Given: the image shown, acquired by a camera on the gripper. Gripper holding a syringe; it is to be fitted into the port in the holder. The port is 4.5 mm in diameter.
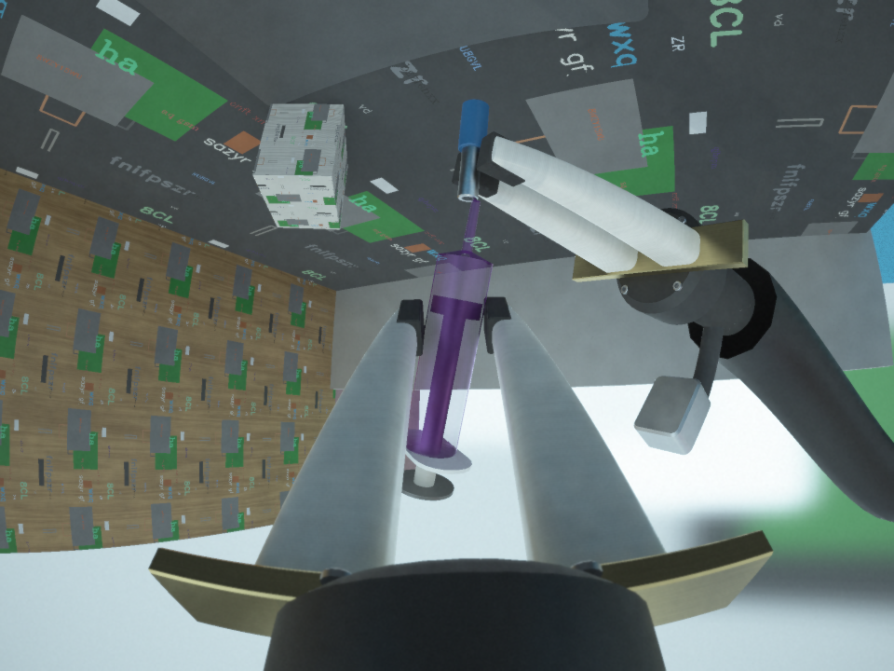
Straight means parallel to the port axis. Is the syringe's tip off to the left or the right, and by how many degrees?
The right, 5.3°
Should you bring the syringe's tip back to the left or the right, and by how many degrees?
The left, 5.3°
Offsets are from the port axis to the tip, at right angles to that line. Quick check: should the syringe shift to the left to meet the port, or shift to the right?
It should shift to the left.
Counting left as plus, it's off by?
-3 mm
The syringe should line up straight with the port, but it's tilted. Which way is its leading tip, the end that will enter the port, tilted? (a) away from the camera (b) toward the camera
b
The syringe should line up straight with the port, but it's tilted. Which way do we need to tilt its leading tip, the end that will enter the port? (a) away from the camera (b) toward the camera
a
